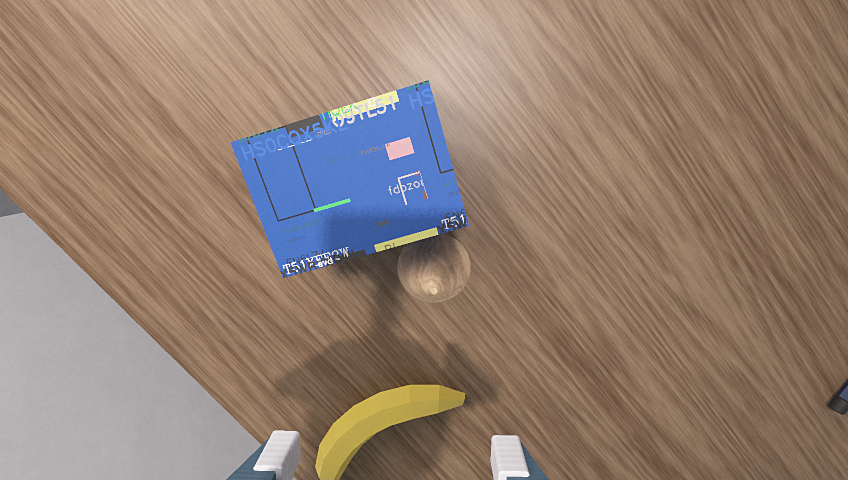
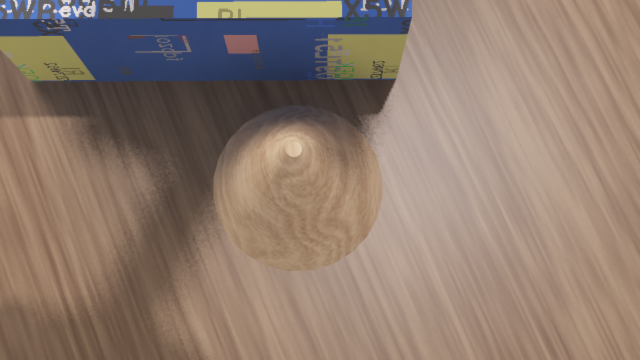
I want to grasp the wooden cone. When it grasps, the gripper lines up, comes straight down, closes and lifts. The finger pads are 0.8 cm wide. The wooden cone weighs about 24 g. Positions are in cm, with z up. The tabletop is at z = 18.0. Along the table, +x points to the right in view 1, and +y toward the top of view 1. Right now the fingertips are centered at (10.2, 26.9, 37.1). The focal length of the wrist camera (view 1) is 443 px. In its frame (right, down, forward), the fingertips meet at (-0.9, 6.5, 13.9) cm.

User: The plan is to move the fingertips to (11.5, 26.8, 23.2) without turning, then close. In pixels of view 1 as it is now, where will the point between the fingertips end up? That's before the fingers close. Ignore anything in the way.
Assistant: (434, 294)

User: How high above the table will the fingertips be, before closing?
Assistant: 5.2 cm

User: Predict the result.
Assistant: The fingers miss it, and close on air.

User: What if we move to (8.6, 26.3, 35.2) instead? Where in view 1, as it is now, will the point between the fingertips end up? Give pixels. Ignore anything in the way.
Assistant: (355, 425)

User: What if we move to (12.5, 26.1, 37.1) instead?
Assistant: (465, 469)
